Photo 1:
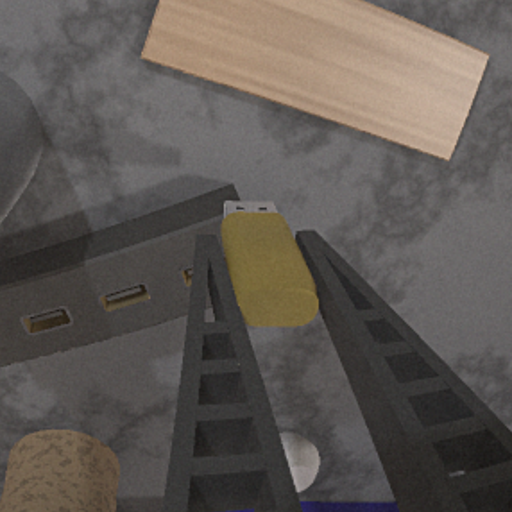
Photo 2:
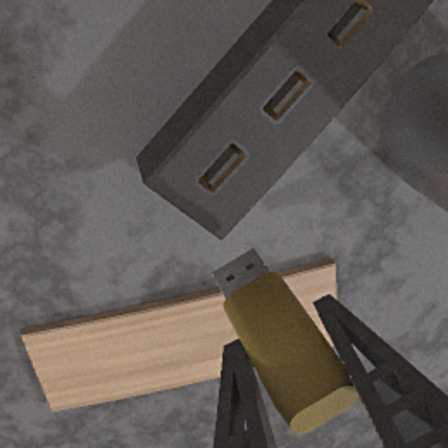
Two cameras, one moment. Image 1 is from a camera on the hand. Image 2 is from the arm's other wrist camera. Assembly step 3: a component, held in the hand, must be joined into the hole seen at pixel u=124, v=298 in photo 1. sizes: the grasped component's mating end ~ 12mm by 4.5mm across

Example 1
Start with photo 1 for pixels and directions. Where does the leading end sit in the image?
[248, 209]
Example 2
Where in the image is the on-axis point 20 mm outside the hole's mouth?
[123, 340]
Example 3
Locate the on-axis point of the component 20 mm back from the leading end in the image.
[258, 241]
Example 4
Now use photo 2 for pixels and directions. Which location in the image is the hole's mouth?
[287, 95]
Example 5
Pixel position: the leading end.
[235, 266]
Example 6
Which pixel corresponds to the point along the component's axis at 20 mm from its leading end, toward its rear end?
[265, 314]
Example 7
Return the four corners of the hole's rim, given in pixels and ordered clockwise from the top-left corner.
[297, 68], [312, 81], [276, 122], [261, 108]
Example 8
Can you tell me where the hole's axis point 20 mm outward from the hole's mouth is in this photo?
[319, 121]
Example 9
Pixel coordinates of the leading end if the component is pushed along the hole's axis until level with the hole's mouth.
[228, 250]
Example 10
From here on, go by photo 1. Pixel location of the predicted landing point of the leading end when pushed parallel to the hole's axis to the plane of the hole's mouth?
[243, 197]
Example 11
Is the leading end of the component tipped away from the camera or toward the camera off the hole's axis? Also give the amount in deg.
4.1 degrees away
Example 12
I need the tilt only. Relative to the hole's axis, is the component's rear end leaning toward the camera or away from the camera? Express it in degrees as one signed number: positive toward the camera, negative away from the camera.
4.1
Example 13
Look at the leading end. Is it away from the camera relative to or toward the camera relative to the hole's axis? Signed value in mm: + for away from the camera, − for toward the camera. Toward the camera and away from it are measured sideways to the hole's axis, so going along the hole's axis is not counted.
-23.9
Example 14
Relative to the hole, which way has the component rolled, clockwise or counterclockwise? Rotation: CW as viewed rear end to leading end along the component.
clockwise
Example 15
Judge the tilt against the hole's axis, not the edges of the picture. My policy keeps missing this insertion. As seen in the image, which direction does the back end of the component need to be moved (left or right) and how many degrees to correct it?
Right, 3.3 degrees
